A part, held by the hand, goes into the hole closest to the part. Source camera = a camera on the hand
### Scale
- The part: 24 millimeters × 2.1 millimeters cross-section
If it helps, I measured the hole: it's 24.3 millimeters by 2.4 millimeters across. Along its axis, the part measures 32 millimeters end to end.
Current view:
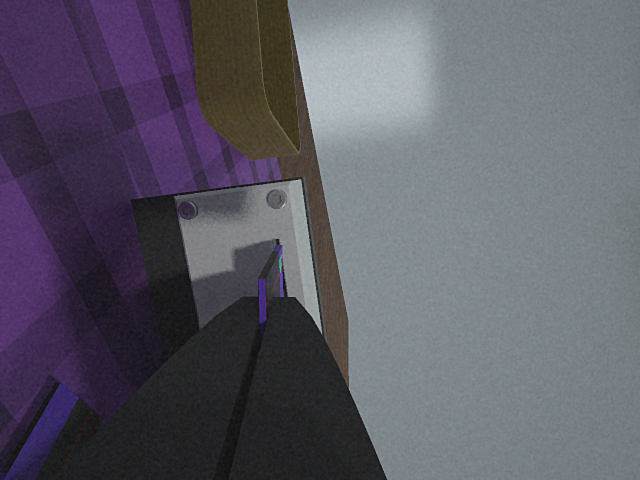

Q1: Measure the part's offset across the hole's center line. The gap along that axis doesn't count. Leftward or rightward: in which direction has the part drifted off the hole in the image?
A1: Rightward
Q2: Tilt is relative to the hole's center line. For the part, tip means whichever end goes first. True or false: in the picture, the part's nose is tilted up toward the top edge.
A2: True
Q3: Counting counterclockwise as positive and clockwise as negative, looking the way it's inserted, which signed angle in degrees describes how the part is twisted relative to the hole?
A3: -8°
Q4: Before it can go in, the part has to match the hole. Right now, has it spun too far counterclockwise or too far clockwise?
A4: clockwise
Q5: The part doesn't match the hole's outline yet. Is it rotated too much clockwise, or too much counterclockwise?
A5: It's rotated too much clockwise.
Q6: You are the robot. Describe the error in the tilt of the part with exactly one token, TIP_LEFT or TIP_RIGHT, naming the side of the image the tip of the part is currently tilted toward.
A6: TIP_LEFT
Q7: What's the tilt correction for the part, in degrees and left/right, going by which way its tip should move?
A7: 5° right
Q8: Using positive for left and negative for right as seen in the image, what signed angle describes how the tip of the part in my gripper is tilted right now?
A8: 5°
